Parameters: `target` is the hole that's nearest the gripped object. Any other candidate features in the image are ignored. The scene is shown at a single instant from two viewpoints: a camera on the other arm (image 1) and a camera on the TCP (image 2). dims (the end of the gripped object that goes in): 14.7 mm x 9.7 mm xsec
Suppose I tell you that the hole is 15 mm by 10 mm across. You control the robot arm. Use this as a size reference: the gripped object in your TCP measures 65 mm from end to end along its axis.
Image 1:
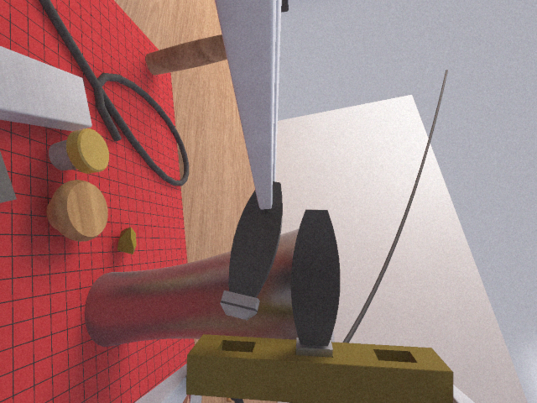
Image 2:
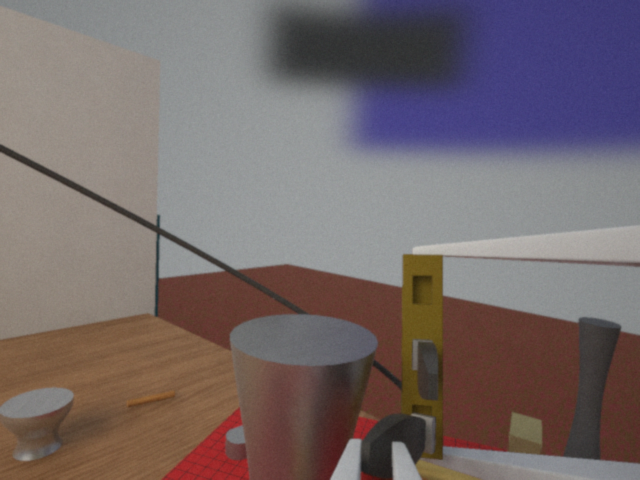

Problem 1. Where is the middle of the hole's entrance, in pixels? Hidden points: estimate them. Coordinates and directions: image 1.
[236, 345]
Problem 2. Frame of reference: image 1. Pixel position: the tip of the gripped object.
[236, 317]
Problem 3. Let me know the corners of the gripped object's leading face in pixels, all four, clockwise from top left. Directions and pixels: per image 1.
[225, 314], [245, 319], [247, 320], [228, 315]
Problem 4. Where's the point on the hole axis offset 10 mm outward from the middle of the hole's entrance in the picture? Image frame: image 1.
[237, 322]
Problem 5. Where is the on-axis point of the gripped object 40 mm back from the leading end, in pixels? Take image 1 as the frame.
[259, 229]
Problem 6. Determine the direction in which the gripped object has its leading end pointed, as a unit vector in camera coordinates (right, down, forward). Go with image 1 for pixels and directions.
[-0.23, 0.90, -0.38]
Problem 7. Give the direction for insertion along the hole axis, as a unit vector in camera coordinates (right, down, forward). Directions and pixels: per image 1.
[-0.02, 1.00, -0.01]
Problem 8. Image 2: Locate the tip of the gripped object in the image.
[427, 430]
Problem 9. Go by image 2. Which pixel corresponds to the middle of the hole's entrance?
[421, 420]
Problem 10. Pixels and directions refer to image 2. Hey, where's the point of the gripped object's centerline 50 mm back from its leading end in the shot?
[383, 449]
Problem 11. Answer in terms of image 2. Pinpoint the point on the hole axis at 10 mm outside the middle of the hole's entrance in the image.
[423, 428]
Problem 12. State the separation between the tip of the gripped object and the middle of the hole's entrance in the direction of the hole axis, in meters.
0.0128 m
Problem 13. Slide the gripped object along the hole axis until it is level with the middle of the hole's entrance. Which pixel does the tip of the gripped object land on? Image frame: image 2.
[425, 420]
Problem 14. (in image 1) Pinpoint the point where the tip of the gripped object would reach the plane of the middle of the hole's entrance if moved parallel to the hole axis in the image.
[236, 347]
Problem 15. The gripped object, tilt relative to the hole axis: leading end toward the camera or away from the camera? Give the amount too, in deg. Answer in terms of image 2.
Away, 15°
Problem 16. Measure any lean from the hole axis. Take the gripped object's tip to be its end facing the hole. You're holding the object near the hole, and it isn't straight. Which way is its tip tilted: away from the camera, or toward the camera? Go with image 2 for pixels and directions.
away
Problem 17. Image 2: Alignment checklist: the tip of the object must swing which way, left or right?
left
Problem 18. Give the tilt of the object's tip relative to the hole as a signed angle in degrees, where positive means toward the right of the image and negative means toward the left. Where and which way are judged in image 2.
+20°
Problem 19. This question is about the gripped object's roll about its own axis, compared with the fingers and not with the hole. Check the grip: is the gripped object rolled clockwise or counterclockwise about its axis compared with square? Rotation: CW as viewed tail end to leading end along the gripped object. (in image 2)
Clockwise
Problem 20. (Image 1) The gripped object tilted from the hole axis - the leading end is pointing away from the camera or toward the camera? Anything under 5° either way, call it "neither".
Toward
